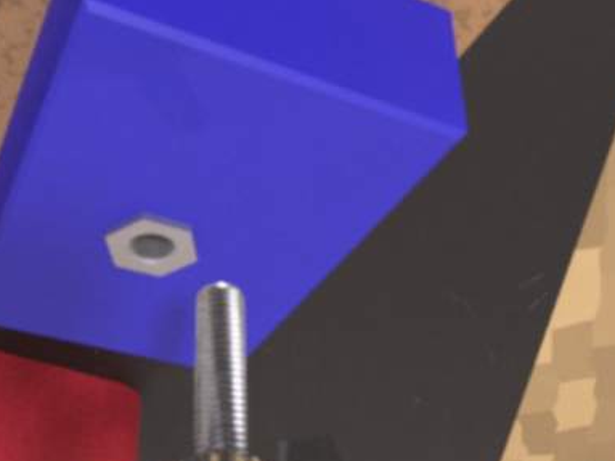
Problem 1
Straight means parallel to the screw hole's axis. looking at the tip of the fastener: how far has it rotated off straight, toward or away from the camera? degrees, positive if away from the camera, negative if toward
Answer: +9.7°

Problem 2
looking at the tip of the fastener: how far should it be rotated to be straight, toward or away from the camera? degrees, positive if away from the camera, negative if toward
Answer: -9.7°

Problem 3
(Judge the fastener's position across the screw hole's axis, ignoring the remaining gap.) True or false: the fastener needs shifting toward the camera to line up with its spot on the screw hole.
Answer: False

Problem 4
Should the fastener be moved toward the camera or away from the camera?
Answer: away from the camera

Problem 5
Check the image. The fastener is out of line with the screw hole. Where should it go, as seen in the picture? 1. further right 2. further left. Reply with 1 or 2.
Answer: 2
